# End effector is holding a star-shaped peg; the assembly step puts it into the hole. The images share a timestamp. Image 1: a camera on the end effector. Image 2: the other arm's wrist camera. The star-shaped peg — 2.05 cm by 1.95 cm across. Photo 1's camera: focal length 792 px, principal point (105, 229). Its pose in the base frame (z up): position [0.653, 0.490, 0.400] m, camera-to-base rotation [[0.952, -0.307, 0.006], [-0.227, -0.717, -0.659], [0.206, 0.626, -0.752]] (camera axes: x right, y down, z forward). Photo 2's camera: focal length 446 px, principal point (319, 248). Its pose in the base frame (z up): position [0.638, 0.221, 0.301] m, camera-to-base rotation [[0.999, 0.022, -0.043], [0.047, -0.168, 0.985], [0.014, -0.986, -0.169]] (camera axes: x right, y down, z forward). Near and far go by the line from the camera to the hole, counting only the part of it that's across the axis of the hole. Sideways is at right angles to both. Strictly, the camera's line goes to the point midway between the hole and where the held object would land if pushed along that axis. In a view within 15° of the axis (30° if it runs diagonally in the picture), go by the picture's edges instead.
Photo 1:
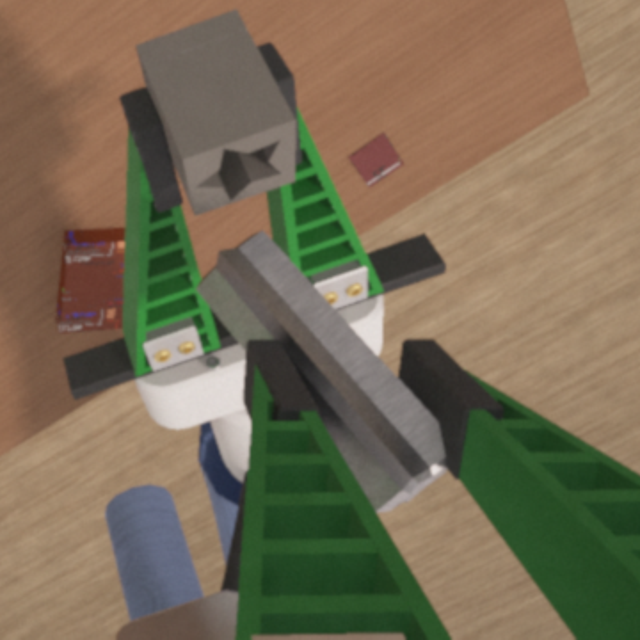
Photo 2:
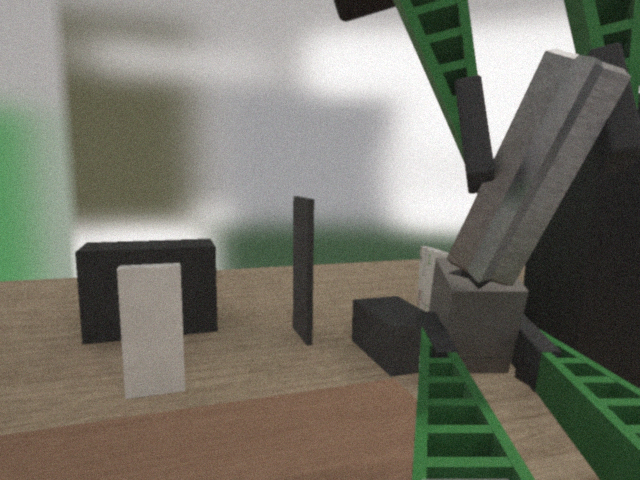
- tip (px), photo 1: (230, 260)
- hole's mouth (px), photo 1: (242, 171)
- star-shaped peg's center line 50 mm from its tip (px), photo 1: (379, 434)
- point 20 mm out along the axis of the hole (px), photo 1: (276, 245)
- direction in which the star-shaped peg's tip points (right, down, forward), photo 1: [-0.52, -0.68, 0.52]
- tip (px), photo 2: (477, 271)
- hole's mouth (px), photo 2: (479, 273)
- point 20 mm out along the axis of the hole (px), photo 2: (488, 220)
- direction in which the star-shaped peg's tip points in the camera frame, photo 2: [-0.28, 0.86, 0.43]
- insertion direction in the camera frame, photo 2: [0.00, 0.89, 0.45]
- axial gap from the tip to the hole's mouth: 10.9 mm
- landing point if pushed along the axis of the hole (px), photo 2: (471, 301)
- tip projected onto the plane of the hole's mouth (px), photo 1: (214, 222)
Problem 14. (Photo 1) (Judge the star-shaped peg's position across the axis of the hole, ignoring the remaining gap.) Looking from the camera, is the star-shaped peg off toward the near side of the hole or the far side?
Far side
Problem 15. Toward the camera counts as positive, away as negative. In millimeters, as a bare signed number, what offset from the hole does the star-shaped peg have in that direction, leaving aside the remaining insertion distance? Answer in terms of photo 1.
-16.5
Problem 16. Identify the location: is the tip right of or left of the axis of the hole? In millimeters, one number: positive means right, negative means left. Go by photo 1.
-10.5
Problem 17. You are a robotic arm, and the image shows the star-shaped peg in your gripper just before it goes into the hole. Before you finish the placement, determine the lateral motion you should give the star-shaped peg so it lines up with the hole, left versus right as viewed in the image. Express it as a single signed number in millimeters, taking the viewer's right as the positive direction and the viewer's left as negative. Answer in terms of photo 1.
+10.5 mm
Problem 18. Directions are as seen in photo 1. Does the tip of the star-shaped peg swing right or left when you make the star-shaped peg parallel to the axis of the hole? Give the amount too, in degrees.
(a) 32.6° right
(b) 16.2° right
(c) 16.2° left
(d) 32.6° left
b
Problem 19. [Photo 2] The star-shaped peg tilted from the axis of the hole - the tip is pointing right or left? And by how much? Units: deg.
left, 14.9°
